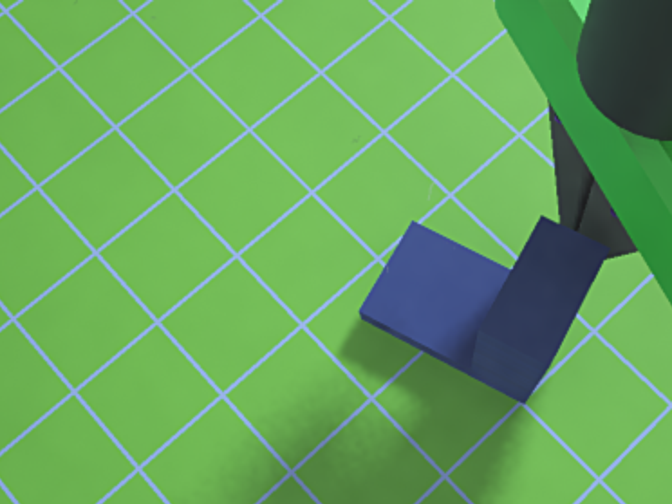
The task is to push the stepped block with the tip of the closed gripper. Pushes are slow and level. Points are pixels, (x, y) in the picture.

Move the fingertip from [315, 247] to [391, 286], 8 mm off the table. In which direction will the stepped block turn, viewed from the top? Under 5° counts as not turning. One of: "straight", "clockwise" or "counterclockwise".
straight
